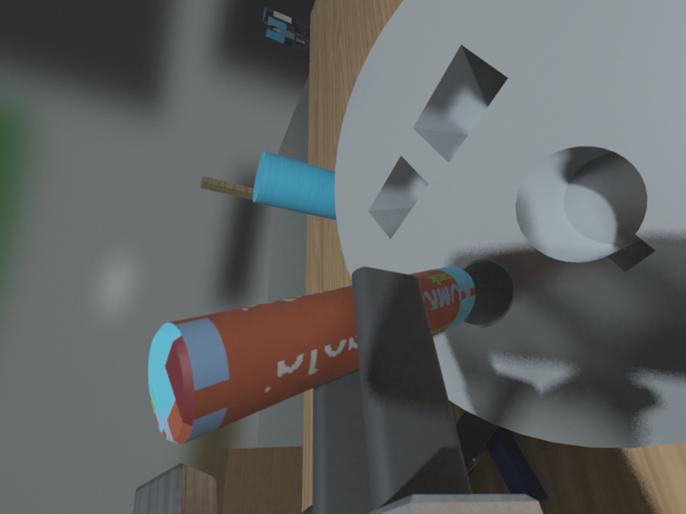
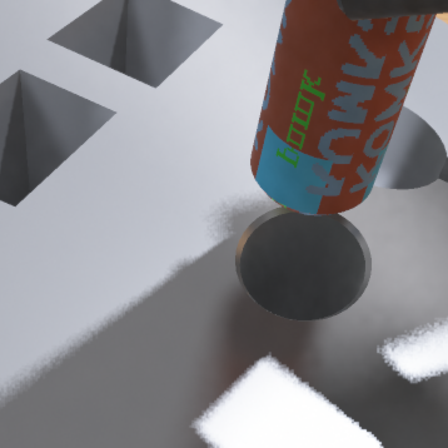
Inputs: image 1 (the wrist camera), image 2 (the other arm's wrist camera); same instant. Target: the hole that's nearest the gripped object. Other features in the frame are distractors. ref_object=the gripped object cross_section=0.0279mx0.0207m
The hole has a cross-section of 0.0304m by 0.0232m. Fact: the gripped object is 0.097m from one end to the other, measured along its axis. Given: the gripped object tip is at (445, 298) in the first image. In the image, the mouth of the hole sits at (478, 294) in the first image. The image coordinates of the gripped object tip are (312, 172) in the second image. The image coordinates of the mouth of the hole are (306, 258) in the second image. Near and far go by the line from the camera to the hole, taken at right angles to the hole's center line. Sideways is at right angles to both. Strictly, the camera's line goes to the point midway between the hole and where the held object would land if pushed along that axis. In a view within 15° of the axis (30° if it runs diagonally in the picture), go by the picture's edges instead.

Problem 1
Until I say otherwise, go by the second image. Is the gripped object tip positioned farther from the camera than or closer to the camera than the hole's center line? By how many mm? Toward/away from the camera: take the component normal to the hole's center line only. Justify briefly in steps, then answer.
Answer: The second image: tip at (312, 172), hole at (306, 258)
The first image: tip at (445, 298), hole at (478, 294)
Let g be the gap along the axis, d the offset away from the second image's camera, and s the offset to the right in the second image
s ≈ -3.1 mm
In the second image it looks 14.2 mm out along the axis: 0.73 g + 0.68 d + 0.01 s = 14.2
In the first image it looks 11.0 mm out along the axis: 0.55 g - 0.75 d - 0.38 s = 11.0
Solving: g = 18.8 mm, d = 0.7 mm
Answer: 0.7 mm farther
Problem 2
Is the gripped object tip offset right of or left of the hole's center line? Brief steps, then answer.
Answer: Tip at (312, 172), hole at (306, 258)
Gap along the axis ≈ 18.8 mm
Pushed straight in, it lands at (290, 251)
Its miss has a component of 16.6 px left
Scale that way ≈ 5.38 px/mm
Offset = 16.6 / 5.38 = 3.1 mm
Answer: left
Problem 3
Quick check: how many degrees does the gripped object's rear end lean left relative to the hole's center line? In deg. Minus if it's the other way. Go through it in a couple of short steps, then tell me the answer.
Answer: Tip at (312, 172)
20 mm back along its center line: (345, 62)
If it were straight, that would be at (342, 67)
The difference has a component of 1.9 px right
At about 6.76 px/mm, that's 1.9 / 6.76 = 0.3 mm
Its rear end leans asin(0.3 / 20) = 1° that way, so its tip points left
Answer: -1
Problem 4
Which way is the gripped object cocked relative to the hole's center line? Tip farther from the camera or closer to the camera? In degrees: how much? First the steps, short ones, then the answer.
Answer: If it were straight, the gripped object would be seen about 53° from end-on
It's seen about 59° from end-on
Its rear end leans 59 - 53 = 6° farther from the camera, so its tip points closer to the camera
Answer: 6° closer
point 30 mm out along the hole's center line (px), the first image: (431, 313)
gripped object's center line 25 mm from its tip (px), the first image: (403, 311)
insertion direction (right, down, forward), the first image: [0.77, -0.15, 0.62]
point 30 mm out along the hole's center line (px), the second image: (346, 125)
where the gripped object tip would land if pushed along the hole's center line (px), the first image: (472, 288)
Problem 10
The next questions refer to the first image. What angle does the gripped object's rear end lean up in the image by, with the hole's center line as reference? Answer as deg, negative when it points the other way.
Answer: 2
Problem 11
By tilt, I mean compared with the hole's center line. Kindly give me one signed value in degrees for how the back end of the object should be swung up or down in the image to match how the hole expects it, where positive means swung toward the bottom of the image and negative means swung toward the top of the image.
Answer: +2°
